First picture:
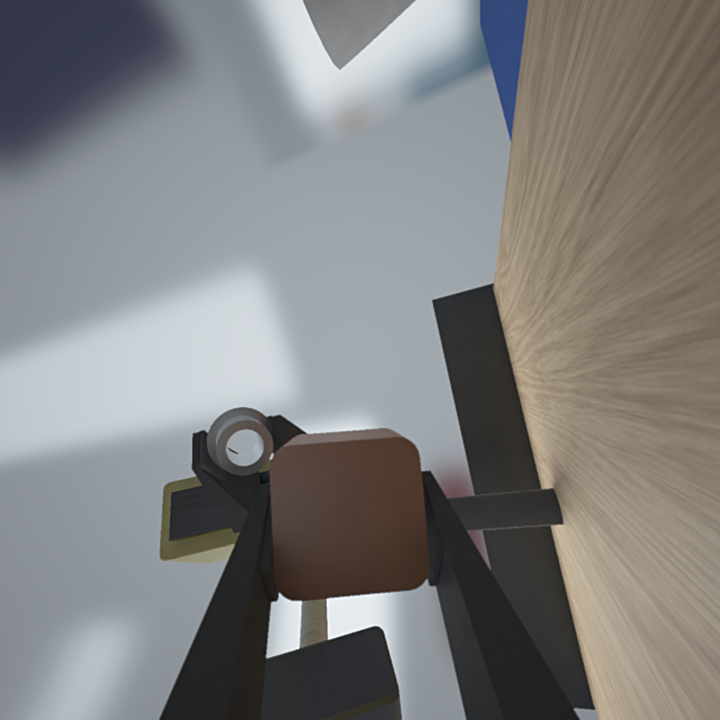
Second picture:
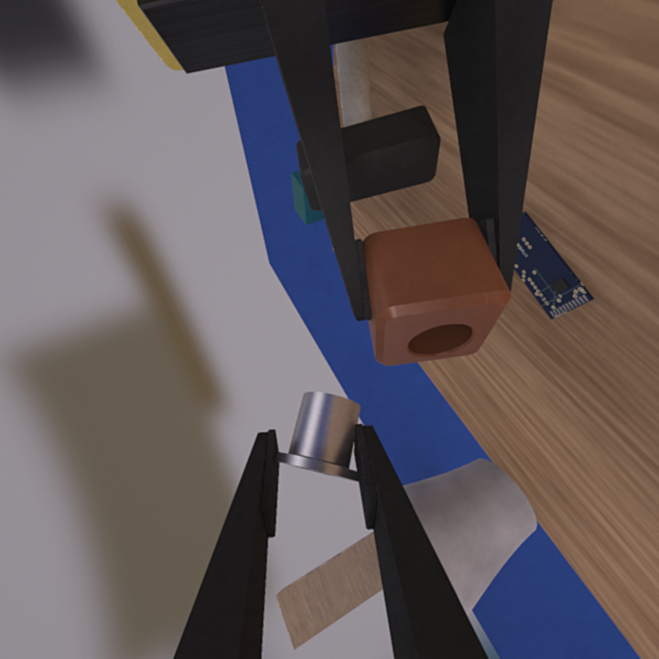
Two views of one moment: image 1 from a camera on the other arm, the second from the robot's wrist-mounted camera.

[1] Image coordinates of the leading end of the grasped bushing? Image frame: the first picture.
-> [245, 447]
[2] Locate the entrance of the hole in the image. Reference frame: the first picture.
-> [351, 477]
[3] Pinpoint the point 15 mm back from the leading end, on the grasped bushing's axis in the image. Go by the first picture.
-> [241, 439]
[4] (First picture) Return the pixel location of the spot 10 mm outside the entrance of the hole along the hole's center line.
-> [350, 469]
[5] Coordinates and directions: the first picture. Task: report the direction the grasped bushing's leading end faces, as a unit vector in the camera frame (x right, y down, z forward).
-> [0.36, -0.05, -0.93]
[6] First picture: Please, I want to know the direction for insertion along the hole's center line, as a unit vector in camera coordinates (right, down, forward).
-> [0.04, -0.10, -0.99]
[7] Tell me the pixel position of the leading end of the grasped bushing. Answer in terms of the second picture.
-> [331, 401]
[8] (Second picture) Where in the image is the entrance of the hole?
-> [440, 342]
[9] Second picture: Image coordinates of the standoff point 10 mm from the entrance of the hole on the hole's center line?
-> [452, 379]
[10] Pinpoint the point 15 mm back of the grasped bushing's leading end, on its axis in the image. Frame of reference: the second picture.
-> [318, 461]
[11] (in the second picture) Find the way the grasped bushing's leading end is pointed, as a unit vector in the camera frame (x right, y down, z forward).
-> [0.22, -0.89, 0.40]
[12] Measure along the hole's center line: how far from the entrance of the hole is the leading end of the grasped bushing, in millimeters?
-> 8.4 mm
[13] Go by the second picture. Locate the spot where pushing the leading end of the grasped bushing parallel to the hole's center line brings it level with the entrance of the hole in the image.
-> [328, 371]
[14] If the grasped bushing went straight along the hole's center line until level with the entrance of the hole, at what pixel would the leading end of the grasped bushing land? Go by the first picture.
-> [236, 452]
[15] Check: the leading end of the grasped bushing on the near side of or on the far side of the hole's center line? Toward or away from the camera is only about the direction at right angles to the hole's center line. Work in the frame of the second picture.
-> far side
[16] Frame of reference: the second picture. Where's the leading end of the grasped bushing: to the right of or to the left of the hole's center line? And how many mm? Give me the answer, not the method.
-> left, 29.5 mm
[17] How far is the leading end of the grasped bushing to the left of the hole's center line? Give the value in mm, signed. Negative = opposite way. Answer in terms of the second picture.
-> 29.5
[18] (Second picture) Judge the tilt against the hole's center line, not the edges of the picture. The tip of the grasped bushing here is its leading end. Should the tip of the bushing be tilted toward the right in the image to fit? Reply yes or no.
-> no
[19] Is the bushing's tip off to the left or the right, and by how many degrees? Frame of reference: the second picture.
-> The right, 19°
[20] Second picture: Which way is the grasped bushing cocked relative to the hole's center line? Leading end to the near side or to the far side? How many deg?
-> near side, 2°
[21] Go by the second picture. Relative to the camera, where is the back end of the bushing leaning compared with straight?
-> Away from the camera
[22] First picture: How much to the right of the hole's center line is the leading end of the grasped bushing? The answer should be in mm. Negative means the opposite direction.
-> -29.3
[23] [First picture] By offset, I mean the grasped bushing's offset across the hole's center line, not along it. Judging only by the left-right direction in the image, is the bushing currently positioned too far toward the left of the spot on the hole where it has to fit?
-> Yes
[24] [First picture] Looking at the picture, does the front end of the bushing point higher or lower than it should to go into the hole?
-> lower
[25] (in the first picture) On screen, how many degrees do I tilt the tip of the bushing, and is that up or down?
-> 2°, up
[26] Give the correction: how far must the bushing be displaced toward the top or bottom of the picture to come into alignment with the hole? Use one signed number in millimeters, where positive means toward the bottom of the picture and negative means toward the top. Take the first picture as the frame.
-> +6.5 mm
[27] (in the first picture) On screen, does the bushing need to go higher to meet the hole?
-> No
